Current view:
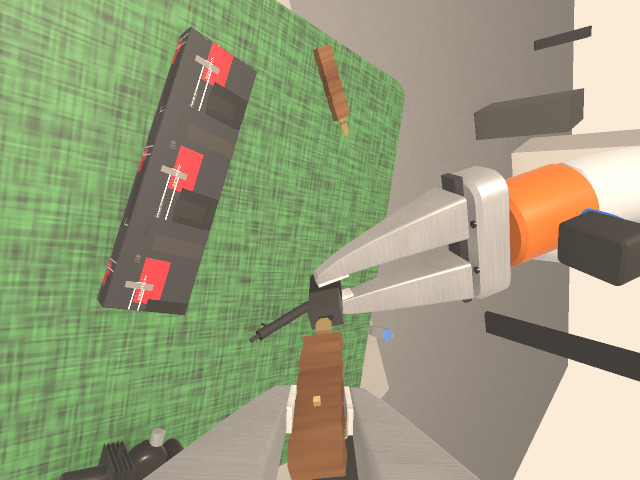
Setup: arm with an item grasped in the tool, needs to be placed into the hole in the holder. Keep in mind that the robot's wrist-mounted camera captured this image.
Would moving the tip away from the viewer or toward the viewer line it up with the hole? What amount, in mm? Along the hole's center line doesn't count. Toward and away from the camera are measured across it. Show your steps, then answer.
Tip at (323, 319), hole at (325, 318)
Gap along the axis ≈ 8.6 mm
Pushed straight in, it lands at (324, 309)
Its miss has a component of 8.6 px toward the viewer
Scale that way ≈ 1.44 px/mm
Offset = 8.6 / 1.44 = 6.0 mm
Answer: Away, 6.0 mm
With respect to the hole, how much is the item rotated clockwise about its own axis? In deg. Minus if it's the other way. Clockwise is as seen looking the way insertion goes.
+3
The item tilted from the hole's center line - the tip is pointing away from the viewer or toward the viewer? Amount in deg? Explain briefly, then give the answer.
If it were straight, the item would be seen about 38° from end-on
It's seen about 34° from end-on
Its tail end leans 38 - 34 = 4° toward the viewer, so its tip points away from the viewer
Answer: Away, 4 deg
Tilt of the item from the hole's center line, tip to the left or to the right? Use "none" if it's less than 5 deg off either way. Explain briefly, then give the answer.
Tip at (323, 319)
50 mm back along its center line: (320, 389)
If it were straight, that would be at (322, 395)
The difference has a component of 2.2 px to the left
At about 2.46 px/mm, that's 2.2 / 2.46 = 0.9 mm
Its tail end leans asin(0.9 / 50) = 1° that way, so its tip points to the right
Answer: none
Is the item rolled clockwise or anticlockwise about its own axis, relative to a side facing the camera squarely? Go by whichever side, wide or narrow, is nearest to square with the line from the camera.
Anticlockwise
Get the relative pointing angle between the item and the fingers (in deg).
22 deg
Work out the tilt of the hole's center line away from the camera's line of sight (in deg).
38 deg
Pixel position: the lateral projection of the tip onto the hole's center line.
(325, 328)
